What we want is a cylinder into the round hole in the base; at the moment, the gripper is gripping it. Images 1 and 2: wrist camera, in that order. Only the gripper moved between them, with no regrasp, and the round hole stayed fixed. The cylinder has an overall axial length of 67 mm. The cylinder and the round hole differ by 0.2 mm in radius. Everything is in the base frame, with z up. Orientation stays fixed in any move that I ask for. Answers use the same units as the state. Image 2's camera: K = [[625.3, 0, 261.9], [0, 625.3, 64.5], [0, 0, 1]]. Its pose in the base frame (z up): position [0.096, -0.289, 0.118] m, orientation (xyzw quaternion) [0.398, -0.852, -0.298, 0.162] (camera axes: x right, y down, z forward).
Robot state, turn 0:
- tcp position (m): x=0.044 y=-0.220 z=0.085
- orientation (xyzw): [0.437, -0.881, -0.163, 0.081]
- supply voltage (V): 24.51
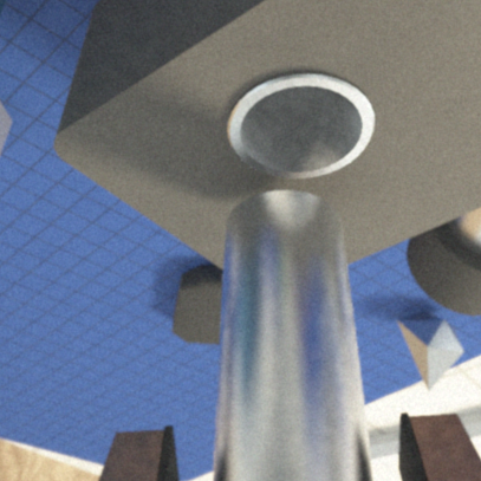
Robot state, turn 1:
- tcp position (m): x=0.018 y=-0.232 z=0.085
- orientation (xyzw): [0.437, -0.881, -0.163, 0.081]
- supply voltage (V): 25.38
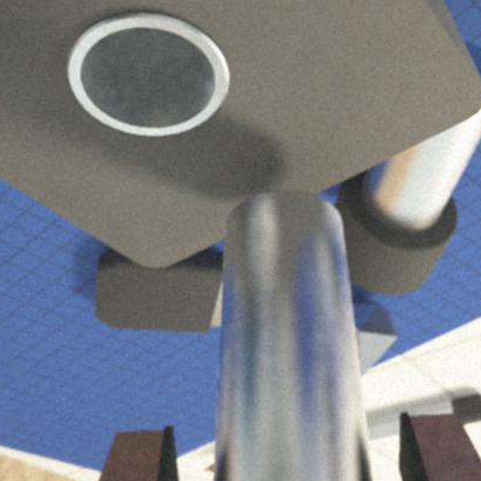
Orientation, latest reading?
[0.437, -0.881, -0.163, 0.081]
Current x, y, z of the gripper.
x=0.018 y=-0.232 z=0.085
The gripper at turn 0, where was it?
x=0.044 y=-0.220 z=0.085
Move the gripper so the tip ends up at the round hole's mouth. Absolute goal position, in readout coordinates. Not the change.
x=0.054 y=-0.233 z=0.078
